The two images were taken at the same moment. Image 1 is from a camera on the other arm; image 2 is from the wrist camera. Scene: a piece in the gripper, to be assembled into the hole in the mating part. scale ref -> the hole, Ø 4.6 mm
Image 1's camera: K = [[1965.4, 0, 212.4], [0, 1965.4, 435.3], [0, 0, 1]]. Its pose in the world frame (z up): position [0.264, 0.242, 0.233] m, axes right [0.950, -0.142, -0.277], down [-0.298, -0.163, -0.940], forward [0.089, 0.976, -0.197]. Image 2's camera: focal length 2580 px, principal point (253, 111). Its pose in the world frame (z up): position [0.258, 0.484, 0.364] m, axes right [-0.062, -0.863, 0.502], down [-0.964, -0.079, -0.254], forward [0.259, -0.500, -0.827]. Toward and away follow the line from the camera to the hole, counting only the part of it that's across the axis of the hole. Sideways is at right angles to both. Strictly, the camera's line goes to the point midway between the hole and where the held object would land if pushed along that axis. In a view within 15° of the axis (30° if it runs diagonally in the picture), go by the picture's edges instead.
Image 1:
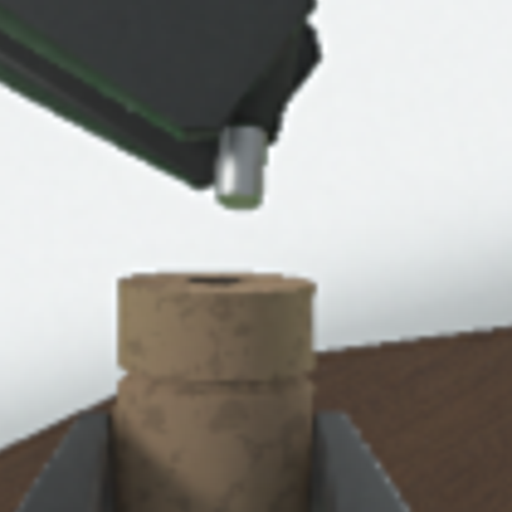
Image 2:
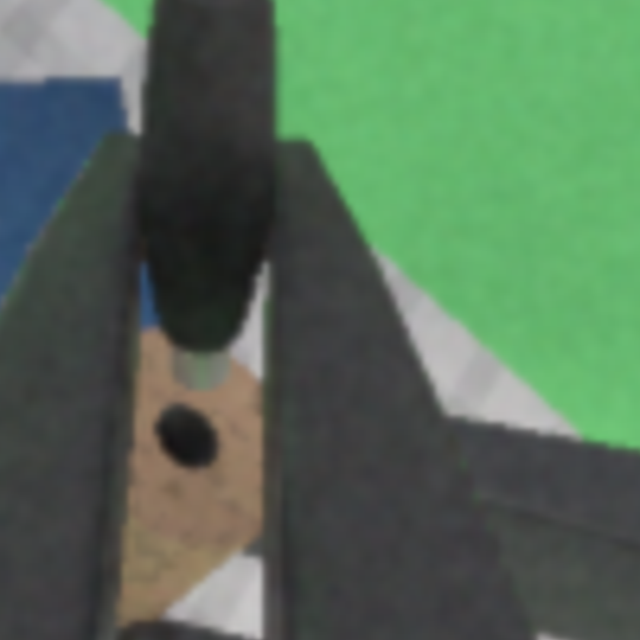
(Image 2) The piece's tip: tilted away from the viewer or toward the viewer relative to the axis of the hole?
away
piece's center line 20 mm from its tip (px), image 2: (207, 184)
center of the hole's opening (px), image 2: (187, 436)
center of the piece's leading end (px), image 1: (238, 202)
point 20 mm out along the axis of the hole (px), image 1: (220, 28)
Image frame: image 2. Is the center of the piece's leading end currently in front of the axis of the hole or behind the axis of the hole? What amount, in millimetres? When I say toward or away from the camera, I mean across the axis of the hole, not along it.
0.2 mm in front
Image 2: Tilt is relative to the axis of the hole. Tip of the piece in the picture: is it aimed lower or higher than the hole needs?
lower
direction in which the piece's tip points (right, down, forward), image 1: [-0.09, 0.96, -0.27]
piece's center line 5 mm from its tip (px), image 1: (243, 146)
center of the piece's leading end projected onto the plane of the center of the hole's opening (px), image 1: (237, 278)
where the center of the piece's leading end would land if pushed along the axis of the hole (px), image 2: (157, 408)
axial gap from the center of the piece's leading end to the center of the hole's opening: 6.2 mm
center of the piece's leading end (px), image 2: (200, 366)
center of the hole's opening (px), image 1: (216, 280)
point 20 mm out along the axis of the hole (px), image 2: (338, 296)
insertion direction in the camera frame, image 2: [-0.48, 0.52, 0.70]
